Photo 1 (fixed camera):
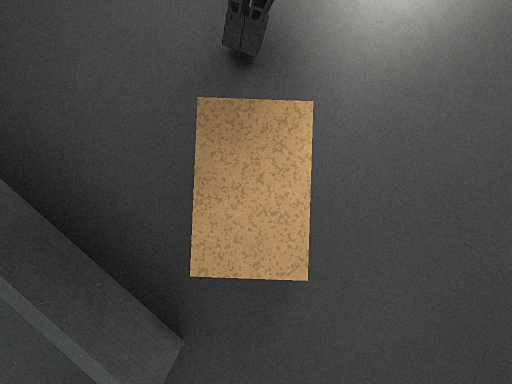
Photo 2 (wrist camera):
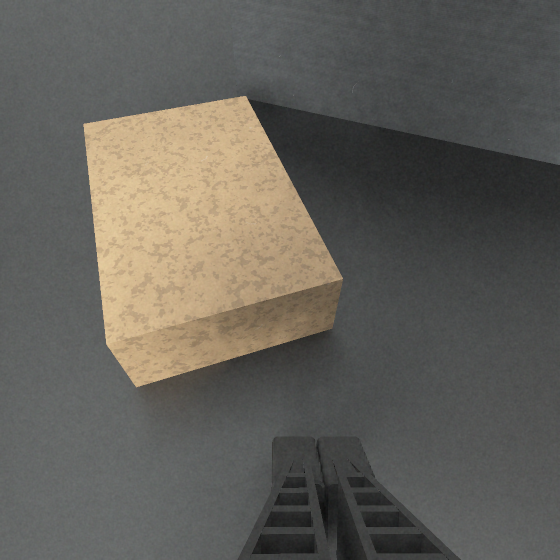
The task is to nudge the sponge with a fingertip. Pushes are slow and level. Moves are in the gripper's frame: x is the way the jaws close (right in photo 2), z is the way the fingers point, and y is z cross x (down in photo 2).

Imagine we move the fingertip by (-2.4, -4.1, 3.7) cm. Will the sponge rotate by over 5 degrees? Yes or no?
No
